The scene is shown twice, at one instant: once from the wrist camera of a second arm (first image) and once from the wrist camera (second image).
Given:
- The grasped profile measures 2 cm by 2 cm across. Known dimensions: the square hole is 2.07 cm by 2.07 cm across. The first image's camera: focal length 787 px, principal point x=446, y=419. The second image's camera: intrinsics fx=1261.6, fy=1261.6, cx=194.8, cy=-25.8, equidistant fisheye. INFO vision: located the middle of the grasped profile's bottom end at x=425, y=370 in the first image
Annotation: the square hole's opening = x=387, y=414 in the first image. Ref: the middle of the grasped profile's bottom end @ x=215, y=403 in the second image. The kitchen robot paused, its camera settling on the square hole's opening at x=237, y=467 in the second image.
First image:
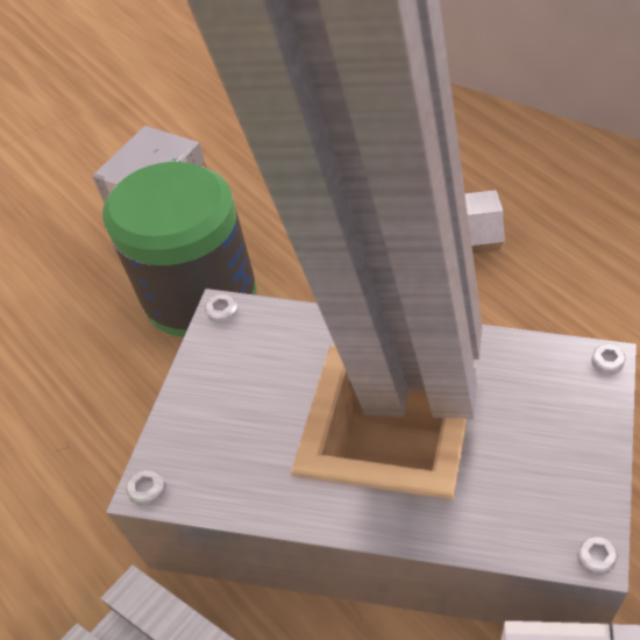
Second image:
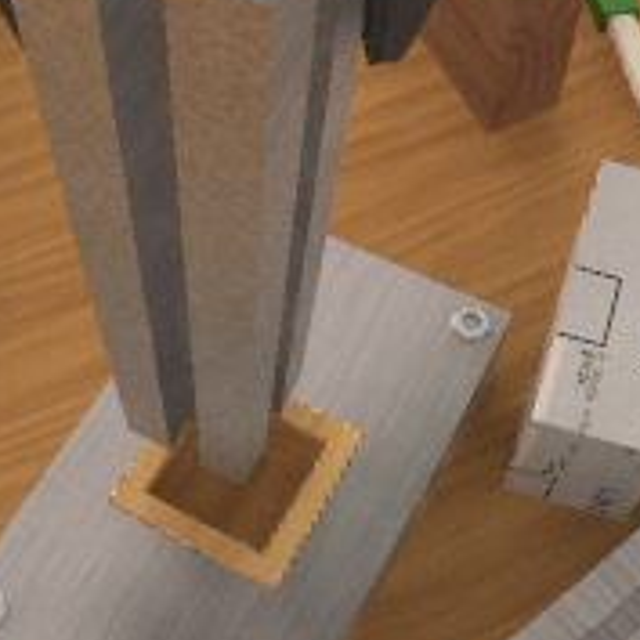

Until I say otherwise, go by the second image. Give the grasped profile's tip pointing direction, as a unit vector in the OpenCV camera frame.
[0.02, 0.57, 0.82]

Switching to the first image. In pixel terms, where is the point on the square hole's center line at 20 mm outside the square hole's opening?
x=381, y=347

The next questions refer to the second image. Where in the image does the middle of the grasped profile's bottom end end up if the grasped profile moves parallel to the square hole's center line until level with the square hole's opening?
x=216, y=417

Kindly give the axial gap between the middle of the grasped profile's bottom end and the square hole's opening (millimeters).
5.9

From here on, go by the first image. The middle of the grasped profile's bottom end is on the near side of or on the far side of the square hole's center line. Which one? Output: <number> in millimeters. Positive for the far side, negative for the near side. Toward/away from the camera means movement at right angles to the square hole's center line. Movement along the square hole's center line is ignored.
5.6

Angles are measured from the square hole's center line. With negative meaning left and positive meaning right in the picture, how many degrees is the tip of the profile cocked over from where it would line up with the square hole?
8°

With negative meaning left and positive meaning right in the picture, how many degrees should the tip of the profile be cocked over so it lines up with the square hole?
-8°

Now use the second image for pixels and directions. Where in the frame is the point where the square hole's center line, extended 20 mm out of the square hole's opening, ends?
x=233, y=418

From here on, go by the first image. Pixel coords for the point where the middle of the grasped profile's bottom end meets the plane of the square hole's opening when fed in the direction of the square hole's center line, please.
x=425, y=388

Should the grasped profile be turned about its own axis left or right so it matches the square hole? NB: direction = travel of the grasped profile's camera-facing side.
left

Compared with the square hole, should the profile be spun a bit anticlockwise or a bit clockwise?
clockwise

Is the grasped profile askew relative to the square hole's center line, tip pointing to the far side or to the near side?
far side

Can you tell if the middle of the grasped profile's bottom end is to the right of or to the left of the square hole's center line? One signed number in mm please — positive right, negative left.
7.4

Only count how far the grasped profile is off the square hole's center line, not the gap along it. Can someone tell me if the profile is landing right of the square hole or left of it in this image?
It's landing right of it.

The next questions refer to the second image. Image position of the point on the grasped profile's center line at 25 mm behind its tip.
x=213, y=355

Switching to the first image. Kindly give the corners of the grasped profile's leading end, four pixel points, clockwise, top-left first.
x=380, y=325, x=482, y=326, x=473, y=418, x=365, y=415

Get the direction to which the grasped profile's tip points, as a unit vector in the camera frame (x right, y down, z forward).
[0.12, 0.47, 0.87]

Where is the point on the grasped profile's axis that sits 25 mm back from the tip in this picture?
x=403, y=287

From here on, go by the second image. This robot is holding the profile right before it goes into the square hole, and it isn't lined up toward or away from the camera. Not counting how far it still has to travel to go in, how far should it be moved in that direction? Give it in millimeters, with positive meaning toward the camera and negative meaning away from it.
+9.0 mm

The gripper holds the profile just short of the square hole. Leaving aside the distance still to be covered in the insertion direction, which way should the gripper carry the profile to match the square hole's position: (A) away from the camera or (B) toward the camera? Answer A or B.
B
